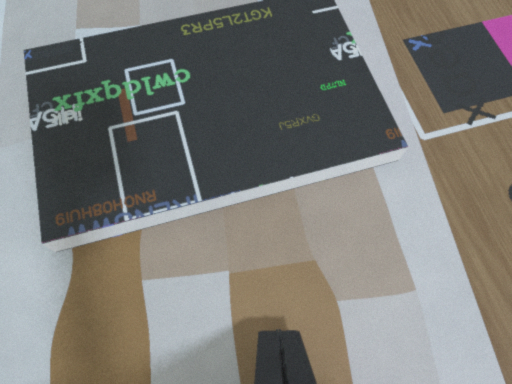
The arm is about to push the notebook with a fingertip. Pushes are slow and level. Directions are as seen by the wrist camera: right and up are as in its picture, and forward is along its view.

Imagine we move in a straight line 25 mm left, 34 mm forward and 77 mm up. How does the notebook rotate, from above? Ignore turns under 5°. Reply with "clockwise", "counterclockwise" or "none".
none

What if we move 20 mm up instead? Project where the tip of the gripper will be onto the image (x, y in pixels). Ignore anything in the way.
(278, 280)
